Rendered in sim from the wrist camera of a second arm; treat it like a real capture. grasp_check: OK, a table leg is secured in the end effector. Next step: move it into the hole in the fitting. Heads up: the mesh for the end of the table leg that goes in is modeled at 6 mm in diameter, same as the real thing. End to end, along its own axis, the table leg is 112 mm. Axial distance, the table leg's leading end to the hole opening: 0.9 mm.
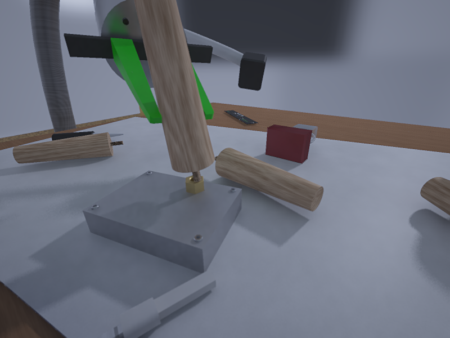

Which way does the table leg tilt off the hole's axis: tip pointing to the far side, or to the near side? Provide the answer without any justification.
Far side

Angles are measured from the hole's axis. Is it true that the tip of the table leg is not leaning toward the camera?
Yes

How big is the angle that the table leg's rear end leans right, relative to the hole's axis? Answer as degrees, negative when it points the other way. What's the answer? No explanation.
-7.8

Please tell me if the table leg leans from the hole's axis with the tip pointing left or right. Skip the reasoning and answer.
Right

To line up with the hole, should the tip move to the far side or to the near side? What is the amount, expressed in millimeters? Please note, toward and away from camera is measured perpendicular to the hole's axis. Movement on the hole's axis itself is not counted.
4 mm to the far side

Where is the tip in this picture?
(197, 179)

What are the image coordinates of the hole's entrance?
(194, 178)

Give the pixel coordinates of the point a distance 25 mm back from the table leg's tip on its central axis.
(190, 149)

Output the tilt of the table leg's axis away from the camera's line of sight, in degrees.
60.5

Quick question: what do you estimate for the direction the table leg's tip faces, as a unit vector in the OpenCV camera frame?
[0.14, 0.87, 0.47]

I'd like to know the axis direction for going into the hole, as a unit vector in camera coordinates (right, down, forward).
[0.01, 0.90, 0.43]

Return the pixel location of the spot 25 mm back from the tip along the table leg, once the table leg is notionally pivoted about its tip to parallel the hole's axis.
(195, 148)

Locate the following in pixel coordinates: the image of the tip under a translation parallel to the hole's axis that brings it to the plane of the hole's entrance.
(197, 180)
